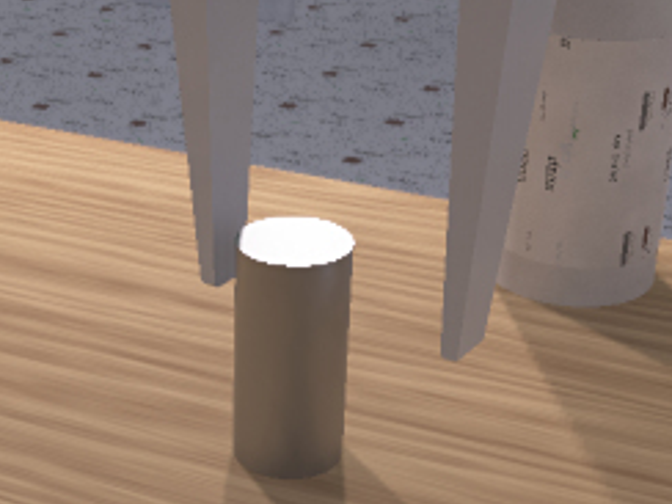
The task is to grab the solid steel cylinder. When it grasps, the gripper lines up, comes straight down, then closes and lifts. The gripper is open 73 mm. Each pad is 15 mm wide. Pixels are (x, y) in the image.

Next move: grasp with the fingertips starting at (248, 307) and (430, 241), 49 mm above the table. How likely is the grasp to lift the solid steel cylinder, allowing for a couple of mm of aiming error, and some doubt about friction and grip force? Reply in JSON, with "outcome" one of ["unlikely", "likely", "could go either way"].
{"outcome": "unlikely"}
